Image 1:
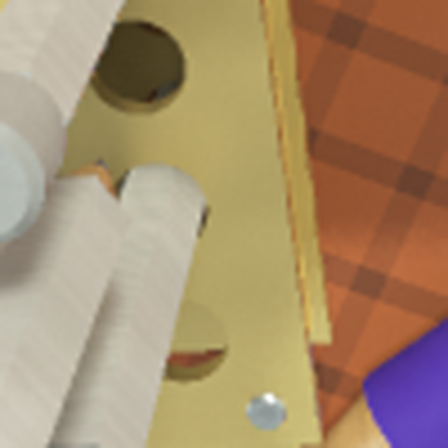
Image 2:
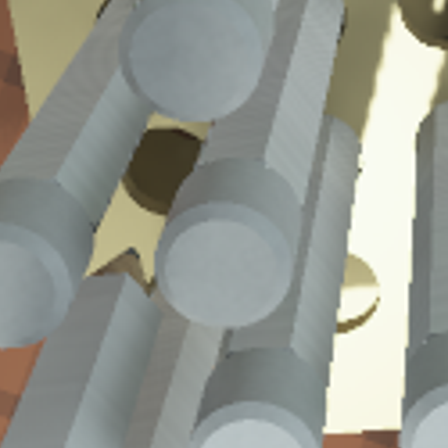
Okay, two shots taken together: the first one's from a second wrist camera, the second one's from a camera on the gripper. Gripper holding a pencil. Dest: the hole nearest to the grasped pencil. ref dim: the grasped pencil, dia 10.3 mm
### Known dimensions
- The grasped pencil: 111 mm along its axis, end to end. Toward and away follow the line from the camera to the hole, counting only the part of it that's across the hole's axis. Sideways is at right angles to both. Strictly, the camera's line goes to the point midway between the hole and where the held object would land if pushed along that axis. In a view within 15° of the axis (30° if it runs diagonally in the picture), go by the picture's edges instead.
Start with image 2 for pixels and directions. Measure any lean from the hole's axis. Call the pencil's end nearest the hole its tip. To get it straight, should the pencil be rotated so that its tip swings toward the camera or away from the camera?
Away from the camera
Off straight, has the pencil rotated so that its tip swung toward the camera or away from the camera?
Toward the camera
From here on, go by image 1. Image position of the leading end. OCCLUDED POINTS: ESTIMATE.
(100, 164)
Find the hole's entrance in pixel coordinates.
(136, 67)
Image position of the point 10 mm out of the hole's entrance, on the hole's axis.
(122, 103)
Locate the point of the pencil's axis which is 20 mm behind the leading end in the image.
(62, 251)
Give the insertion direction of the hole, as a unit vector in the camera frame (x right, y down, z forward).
[-0.01, -0.27, 0.96]
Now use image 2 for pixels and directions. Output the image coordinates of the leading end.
(132, 251)
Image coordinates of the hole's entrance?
(168, 171)
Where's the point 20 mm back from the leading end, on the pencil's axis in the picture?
(96, 350)
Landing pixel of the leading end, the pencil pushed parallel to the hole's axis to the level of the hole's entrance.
(168, 165)
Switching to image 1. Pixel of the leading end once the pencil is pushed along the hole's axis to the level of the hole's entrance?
(135, 74)
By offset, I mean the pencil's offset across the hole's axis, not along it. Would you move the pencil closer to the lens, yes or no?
Yes
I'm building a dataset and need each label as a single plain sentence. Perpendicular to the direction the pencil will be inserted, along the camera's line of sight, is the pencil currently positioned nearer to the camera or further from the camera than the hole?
It is positioned further from the camera.
